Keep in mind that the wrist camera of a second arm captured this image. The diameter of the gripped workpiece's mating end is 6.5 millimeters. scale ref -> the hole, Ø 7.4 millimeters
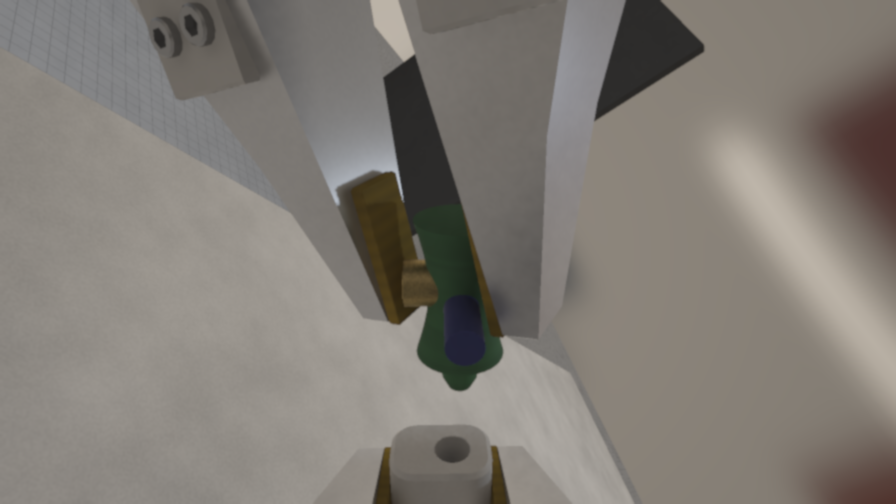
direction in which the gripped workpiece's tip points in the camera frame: [0.00, 0.92, 0.39]
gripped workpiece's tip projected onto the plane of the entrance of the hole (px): (458, 460)
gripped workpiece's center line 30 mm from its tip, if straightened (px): (461, 233)
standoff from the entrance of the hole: 18.6 mm
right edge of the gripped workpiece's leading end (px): (471, 384)
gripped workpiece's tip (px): (459, 384)
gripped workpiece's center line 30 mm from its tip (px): (461, 233)
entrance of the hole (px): (452, 448)
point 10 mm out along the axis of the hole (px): (452, 409)

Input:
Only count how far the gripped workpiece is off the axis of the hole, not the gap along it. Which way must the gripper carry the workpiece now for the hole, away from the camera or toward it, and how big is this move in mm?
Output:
Away from the camera, 3.3 mm.
